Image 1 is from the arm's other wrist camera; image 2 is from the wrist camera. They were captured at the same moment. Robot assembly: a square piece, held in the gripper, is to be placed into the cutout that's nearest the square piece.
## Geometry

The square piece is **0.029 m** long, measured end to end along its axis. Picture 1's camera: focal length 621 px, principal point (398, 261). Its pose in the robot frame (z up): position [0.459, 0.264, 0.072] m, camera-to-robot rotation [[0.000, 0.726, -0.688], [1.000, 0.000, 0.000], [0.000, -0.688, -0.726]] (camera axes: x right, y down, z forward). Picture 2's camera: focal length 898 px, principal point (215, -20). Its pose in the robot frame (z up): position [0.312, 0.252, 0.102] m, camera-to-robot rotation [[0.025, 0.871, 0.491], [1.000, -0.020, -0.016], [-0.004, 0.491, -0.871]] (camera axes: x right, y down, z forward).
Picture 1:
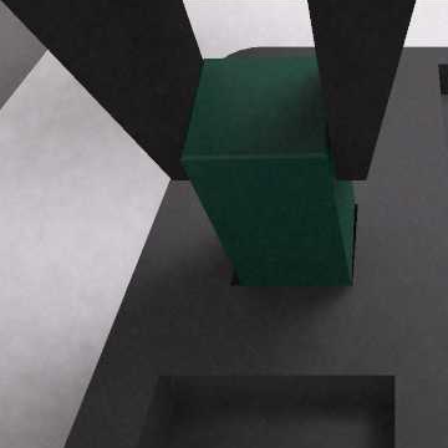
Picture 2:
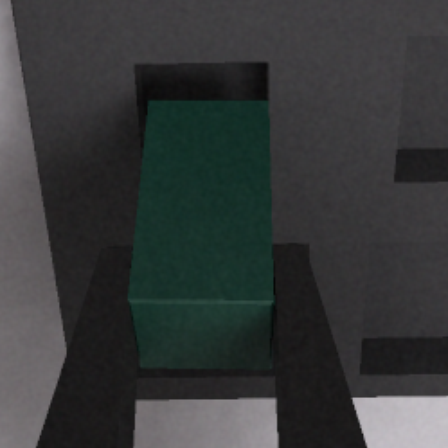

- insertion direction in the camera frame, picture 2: [0.00, -0.49, 0.87]
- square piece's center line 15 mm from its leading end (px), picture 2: (207, 231)
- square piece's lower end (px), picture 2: (210, 136)
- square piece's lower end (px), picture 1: (301, 242)

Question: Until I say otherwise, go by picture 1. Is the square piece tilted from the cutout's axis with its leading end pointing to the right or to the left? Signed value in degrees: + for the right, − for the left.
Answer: +4.1
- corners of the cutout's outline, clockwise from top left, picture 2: (133, 64), (268, 61), (268, 165), (142, 168)

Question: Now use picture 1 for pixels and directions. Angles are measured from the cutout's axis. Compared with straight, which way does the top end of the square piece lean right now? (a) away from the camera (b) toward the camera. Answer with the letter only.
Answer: b

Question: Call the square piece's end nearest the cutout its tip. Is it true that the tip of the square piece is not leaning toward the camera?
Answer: Yes
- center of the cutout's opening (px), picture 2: (203, 116)
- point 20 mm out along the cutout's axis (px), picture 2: (200, 221)
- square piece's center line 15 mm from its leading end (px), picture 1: (283, 180)
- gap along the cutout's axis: 2.0 mm
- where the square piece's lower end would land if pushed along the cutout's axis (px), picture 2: (210, 127)

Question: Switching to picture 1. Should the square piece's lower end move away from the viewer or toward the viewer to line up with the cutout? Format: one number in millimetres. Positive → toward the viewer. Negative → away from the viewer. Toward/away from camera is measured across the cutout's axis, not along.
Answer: -2.1

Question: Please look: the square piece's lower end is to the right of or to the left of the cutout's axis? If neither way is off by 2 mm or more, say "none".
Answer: none
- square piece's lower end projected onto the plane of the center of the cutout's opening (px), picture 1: (302, 250)
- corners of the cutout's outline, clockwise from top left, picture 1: (250, 204), (358, 204), (352, 285), (229, 285)
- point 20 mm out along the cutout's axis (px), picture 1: (280, 136)
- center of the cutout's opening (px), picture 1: (298, 242)

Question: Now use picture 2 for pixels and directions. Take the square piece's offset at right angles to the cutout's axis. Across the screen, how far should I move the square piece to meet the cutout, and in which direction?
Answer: 1.1 mm to the left
